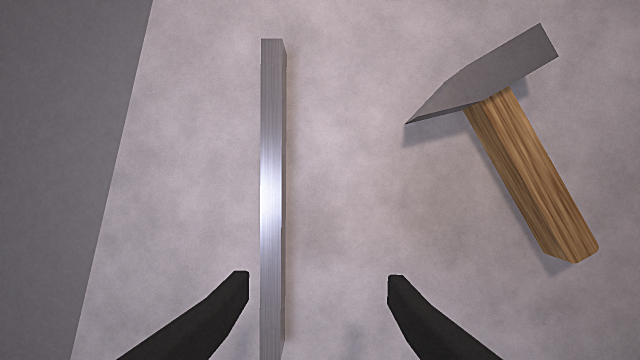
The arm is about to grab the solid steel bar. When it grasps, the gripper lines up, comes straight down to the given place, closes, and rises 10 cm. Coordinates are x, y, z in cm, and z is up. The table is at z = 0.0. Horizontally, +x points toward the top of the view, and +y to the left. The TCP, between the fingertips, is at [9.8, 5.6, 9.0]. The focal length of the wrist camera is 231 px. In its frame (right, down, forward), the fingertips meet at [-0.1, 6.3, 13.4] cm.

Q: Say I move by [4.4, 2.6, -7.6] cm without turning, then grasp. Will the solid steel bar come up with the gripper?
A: Yes.

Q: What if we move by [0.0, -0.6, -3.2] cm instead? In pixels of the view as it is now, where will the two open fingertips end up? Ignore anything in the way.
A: [271, 265] and [383, 268]

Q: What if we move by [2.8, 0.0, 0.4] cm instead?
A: [246, 240] and [389, 243]

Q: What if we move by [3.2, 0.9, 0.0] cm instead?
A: [232, 231] and [371, 235]

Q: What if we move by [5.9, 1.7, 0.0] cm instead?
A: [218, 184] and [358, 187]
